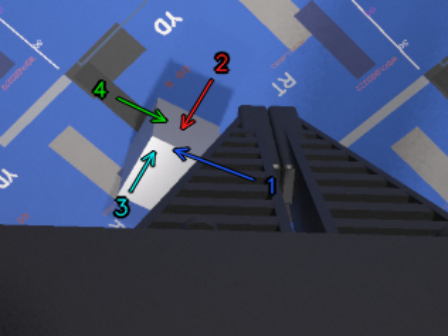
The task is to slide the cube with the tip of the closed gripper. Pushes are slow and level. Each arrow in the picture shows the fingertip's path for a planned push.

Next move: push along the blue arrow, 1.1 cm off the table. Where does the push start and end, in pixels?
From (253, 179) to (175, 150)

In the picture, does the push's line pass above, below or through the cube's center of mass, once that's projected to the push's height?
Through it

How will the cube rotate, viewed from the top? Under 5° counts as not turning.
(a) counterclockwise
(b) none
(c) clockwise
b
